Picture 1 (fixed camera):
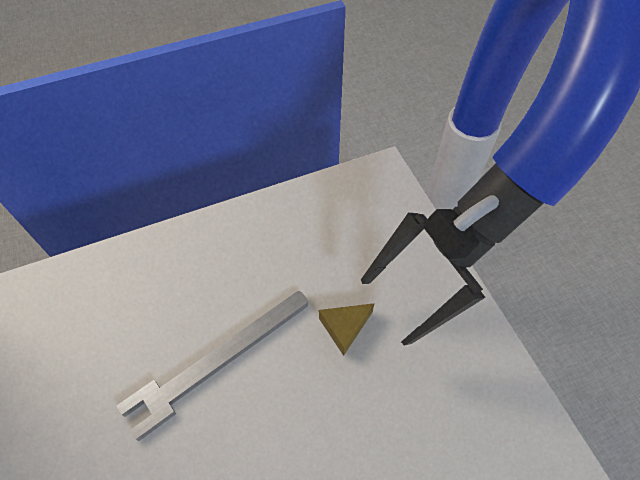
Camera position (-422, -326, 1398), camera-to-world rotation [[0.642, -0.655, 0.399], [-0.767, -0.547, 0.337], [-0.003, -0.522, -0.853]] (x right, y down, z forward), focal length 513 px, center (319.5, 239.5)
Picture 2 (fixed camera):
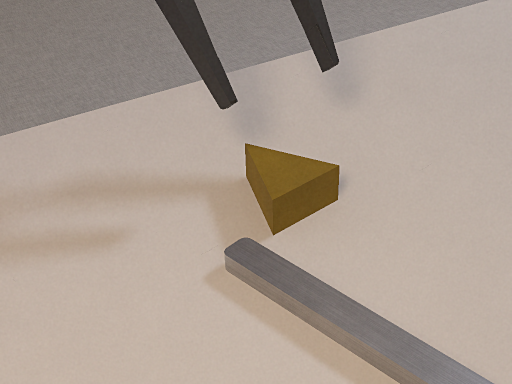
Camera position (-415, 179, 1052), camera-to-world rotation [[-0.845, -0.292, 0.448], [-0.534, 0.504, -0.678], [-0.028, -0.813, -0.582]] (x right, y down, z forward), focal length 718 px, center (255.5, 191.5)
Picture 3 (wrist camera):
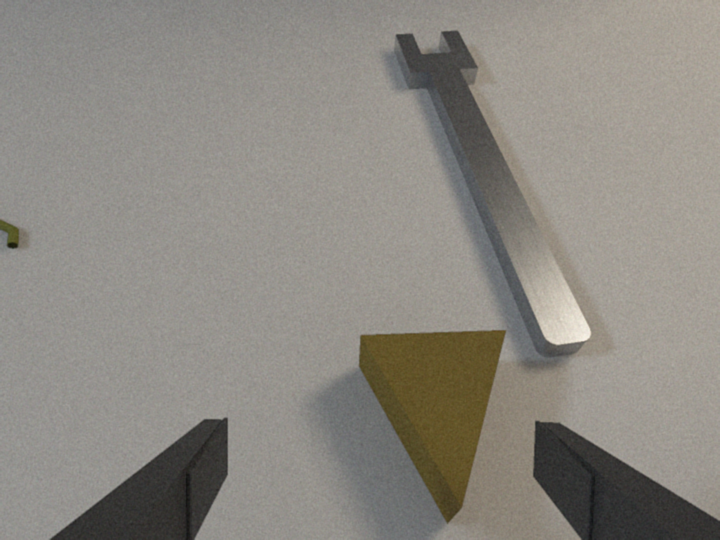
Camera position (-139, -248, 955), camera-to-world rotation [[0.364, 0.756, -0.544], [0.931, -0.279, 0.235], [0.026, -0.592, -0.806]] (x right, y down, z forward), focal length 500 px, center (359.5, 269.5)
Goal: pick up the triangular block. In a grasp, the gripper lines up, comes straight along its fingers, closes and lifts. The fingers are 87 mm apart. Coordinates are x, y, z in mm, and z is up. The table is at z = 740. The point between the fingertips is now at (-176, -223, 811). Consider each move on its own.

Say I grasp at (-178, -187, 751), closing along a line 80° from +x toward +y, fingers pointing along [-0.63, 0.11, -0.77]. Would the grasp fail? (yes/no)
no

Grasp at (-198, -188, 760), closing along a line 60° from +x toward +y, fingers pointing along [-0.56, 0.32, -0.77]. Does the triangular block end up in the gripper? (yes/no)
yes

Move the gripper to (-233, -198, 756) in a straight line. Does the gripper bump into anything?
Yes.

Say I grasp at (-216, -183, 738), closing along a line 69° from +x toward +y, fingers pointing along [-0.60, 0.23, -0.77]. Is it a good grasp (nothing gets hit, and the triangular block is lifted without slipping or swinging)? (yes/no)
no

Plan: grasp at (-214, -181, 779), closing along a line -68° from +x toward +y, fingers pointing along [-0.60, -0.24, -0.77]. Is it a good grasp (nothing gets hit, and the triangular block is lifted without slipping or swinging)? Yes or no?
No

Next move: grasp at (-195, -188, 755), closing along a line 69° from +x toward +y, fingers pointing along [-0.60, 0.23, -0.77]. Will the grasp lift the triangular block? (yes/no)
yes

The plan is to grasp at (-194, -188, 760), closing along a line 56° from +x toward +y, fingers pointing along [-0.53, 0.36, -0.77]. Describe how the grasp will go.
It's held firmly, and lifts cleanly.

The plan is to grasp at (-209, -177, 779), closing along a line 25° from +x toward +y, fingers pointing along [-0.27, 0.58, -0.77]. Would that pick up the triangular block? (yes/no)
no

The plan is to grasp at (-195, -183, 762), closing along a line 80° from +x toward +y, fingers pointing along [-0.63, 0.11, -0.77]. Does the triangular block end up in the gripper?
Yes

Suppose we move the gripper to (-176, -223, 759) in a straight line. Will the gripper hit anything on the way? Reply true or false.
false

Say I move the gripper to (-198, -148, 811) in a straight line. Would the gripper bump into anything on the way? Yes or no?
No
